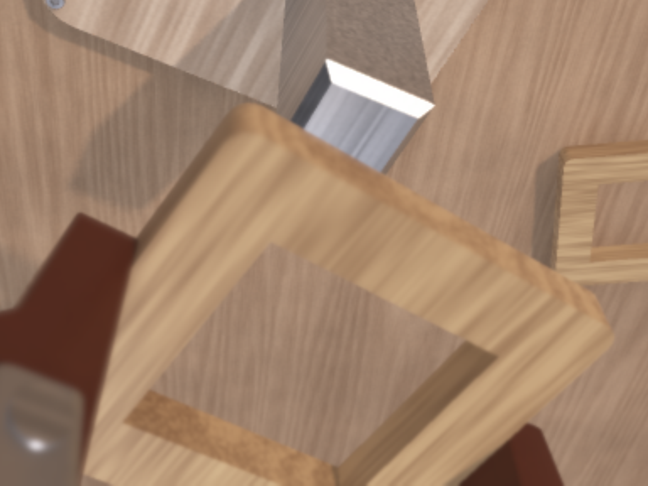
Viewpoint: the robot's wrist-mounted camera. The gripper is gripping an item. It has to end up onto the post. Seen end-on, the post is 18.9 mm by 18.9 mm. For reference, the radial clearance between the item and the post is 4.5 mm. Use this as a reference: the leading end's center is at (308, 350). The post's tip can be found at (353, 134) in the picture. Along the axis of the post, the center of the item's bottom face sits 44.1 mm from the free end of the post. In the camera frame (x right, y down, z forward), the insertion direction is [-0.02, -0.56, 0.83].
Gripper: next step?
Swing the item's tail end 3° to the left and 6° further from the camera, pivoting on its leading end. Roll it 9° anticlockwise, as seen from its tail end. Shift the item 6 mm to the right and 5 mm further from the camera. Then slide it straight on.
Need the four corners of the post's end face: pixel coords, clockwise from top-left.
(332, 81), (418, 117), (372, 183), (289, 151)
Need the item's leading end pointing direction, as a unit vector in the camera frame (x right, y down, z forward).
[-0.07, -0.47, 0.88]
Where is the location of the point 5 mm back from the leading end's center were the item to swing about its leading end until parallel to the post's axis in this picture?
(307, 390)
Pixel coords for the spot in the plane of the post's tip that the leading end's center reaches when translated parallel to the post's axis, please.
(312, 111)
